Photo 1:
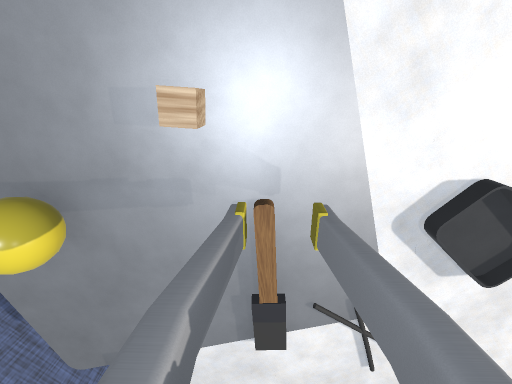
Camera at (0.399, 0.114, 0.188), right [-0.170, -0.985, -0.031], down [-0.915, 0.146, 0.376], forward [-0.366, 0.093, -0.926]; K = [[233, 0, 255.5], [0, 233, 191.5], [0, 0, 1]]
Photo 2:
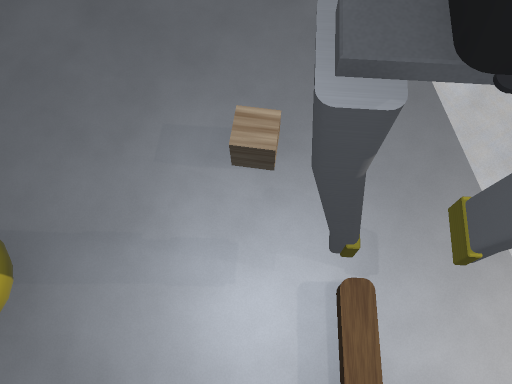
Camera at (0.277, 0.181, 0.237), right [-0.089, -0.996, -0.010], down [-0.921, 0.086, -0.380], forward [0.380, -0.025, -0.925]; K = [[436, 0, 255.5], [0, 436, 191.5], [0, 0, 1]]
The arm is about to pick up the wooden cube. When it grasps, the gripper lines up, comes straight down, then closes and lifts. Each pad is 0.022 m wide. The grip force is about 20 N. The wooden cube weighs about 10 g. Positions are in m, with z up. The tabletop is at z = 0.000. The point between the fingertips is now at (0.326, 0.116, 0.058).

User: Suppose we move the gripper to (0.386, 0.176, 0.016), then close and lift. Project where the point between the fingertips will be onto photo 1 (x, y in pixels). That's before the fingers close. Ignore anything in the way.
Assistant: (182, 132)

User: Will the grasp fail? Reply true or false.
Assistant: false
